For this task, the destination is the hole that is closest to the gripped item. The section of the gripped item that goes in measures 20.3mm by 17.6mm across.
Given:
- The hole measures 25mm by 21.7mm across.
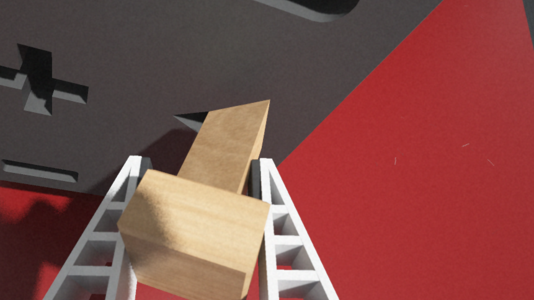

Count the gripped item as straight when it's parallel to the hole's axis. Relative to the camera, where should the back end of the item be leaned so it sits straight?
Away from the camera
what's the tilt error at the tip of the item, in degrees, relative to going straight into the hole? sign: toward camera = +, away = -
-8.4°
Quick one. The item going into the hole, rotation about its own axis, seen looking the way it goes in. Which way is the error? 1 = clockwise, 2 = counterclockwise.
2
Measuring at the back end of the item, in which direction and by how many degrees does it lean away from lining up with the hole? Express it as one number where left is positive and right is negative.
+17.7°
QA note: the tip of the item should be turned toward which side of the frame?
Left
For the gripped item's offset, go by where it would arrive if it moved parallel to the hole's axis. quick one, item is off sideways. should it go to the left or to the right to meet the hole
to the left
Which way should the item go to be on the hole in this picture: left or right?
left
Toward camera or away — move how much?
15.0 mm away from the camera.
